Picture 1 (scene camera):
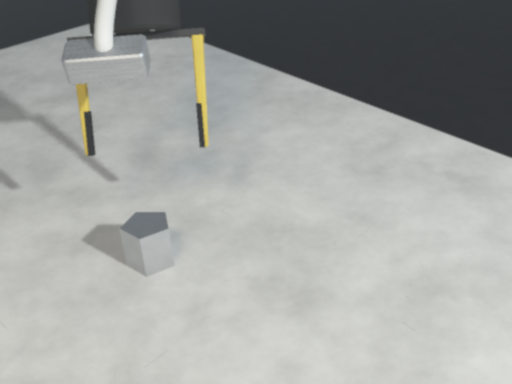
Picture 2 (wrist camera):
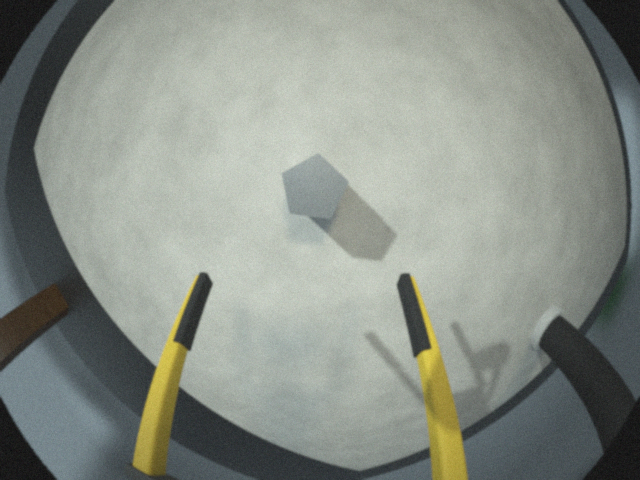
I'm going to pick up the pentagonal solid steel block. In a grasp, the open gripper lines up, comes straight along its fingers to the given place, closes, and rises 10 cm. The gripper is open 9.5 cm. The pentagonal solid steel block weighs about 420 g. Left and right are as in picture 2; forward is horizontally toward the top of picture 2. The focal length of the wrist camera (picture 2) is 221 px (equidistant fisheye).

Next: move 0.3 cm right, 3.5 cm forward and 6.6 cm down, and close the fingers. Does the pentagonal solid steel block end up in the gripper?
Yes.

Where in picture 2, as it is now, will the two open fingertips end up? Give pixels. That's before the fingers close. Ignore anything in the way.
(248, 197) and (376, 195)

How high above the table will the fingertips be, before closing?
2.6 cm
